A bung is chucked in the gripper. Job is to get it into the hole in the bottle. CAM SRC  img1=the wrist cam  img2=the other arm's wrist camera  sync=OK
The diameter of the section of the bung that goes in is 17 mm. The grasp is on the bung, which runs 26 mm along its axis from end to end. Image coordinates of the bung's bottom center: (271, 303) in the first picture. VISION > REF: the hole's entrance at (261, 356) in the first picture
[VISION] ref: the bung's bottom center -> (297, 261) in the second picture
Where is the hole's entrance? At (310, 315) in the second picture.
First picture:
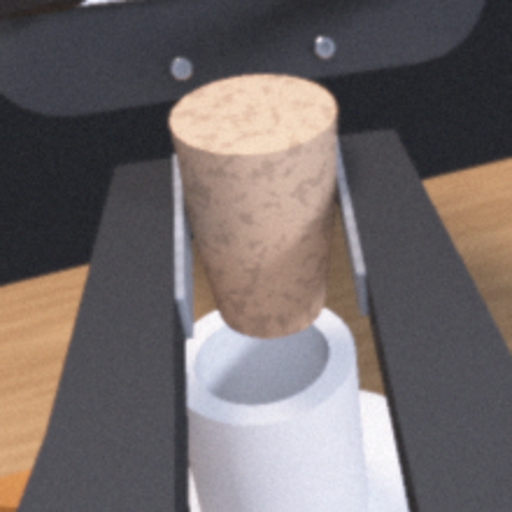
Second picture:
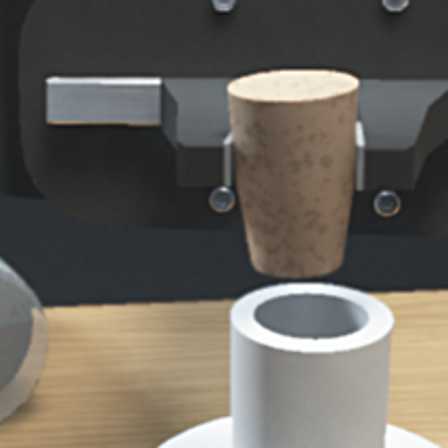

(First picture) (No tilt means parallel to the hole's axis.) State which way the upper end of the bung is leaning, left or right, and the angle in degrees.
Right, 2.4 degrees
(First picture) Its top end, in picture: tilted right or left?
right
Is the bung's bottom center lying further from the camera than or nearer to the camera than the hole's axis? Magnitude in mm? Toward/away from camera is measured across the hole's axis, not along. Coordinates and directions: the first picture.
0 mm
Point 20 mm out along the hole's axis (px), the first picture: (240, 226)
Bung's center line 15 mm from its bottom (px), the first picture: (261, 200)
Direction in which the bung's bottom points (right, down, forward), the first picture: [0.06, 0.84, 0.54]
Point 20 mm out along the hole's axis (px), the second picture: (314, 187)
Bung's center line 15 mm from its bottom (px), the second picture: (294, 163)
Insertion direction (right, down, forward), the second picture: [0.03, 0.94, 0.35]
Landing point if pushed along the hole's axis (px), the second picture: (296, 313)
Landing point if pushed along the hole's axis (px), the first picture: (279, 356)
